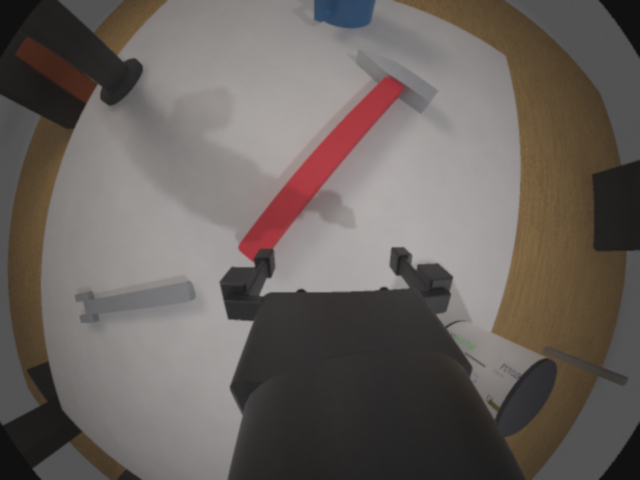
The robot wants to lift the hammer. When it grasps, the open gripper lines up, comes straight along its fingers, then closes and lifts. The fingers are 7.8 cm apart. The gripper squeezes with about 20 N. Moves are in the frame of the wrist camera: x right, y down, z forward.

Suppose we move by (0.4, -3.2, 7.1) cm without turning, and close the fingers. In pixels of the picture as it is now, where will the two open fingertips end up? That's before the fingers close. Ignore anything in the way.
(293, 219) and (372, 219)

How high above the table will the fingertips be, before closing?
-1.3 cm

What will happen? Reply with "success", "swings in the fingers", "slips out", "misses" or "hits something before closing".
hits something before closing

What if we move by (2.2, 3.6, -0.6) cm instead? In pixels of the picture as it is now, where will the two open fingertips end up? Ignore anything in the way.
(307, 314) and (419, 308)

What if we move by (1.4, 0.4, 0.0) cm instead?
(295, 265) and (408, 262)

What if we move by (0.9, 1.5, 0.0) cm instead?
(288, 280) and (401, 277)

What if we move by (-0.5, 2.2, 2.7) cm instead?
(275, 283) and (373, 281)
